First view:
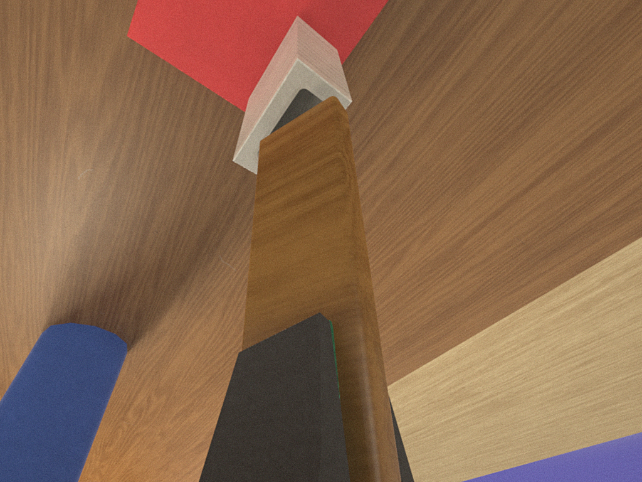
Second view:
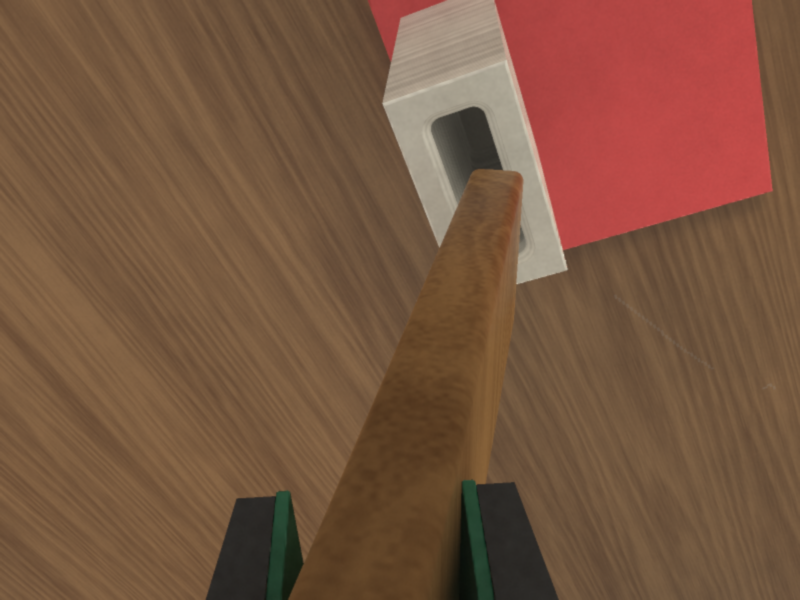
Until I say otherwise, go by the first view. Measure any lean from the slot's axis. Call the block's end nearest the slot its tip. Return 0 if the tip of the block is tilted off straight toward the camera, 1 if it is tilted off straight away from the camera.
0

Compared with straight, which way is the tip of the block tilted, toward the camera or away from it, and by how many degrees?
Toward the camera, 11°

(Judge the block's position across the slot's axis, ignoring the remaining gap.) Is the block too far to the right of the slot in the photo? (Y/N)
Y

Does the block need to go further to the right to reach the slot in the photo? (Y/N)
N

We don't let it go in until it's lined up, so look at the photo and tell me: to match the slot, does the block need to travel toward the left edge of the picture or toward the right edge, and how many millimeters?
Toward the left edge, 4 mm

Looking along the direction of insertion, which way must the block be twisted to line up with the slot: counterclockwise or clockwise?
counterclockwise

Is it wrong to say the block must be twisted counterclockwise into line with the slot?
No

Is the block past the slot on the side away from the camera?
No

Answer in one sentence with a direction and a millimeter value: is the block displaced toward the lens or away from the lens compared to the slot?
It is displaced 5 mm toward the lens.
